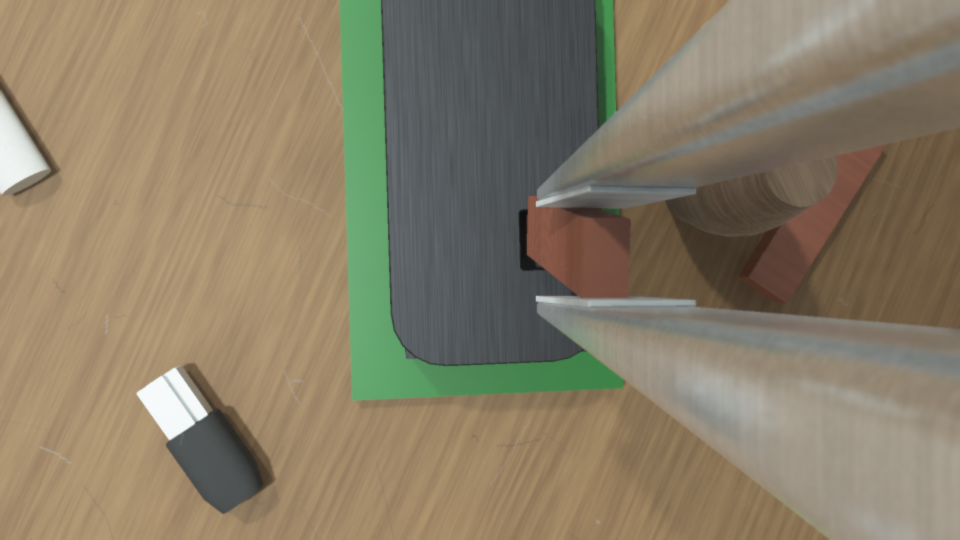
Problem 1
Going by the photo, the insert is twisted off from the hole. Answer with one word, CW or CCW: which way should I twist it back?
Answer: CCW

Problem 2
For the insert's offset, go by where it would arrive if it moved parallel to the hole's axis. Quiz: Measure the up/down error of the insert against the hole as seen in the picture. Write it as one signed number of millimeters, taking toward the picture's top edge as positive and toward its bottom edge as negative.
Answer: +3 mm

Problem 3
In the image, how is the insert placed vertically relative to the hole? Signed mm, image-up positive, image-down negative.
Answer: +3 mm

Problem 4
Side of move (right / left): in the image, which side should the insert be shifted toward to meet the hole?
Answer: Right

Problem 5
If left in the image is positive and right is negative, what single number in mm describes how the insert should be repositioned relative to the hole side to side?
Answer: -1 mm

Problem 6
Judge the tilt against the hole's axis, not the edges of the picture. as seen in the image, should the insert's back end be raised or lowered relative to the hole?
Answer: it should be raised.

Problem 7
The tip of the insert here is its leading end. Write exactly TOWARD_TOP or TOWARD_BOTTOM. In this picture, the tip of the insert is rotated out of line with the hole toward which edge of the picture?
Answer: TOWARD_TOP

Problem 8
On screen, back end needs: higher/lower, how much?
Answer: Higher, 8°
